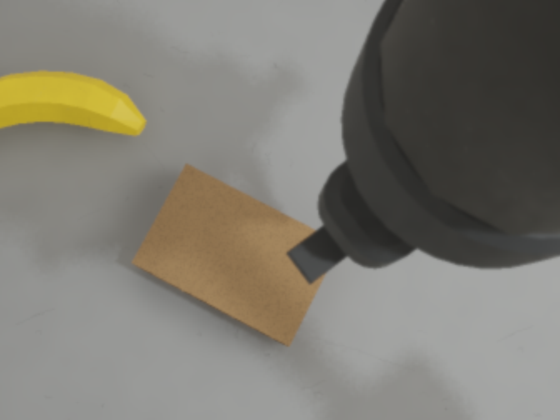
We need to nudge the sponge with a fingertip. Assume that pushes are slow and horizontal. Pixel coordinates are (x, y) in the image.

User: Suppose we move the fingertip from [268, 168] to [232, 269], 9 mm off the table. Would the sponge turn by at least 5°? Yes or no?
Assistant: No
